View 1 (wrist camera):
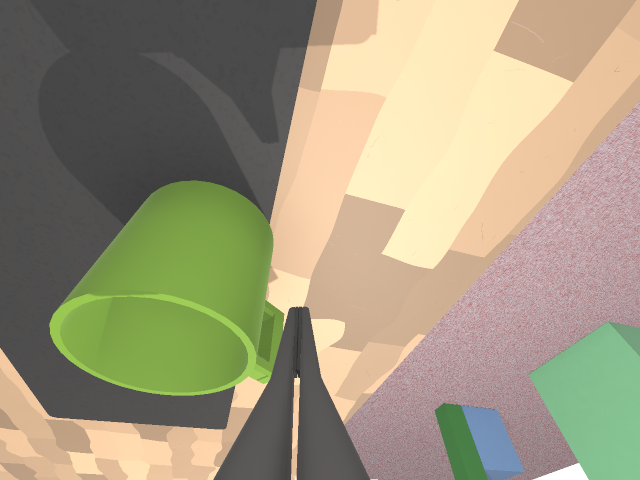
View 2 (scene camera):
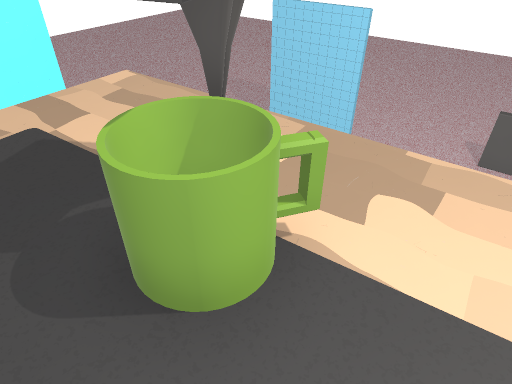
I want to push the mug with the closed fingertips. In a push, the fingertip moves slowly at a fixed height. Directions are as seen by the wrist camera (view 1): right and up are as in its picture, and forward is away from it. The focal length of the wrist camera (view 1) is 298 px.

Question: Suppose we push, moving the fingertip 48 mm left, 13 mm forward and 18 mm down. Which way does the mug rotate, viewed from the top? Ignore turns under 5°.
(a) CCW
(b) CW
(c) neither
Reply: b

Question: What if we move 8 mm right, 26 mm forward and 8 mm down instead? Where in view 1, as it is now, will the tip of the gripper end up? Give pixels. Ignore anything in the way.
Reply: (318, 315)

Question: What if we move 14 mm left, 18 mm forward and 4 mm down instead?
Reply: (274, 310)

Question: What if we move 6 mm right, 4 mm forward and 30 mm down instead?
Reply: (312, 376)

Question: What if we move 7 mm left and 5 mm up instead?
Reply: (284, 298)

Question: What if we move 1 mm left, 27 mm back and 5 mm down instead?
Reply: (292, 345)

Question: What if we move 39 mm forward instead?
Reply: (304, 294)

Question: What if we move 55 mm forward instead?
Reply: (305, 289)

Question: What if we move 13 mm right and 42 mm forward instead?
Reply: (327, 293)
